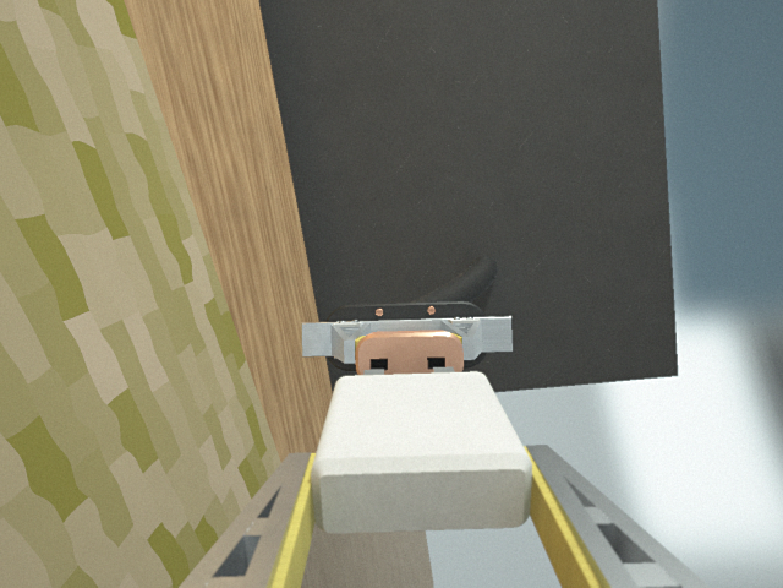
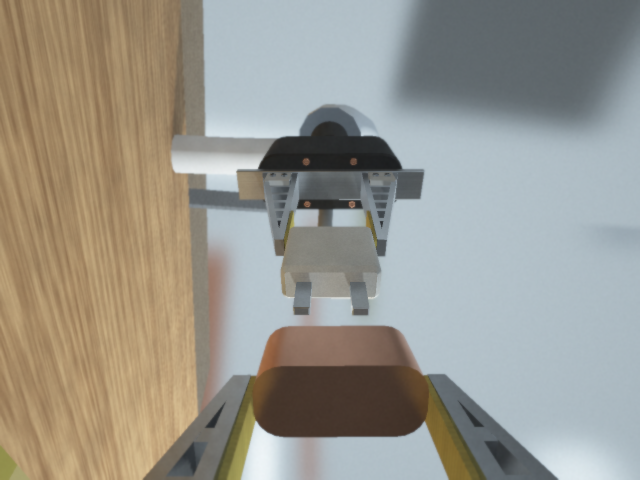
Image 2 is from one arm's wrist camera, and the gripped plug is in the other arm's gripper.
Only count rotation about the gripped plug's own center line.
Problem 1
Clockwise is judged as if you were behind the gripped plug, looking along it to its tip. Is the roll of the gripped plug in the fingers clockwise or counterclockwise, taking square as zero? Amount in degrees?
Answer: 0.0°
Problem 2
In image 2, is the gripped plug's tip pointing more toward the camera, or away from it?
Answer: toward
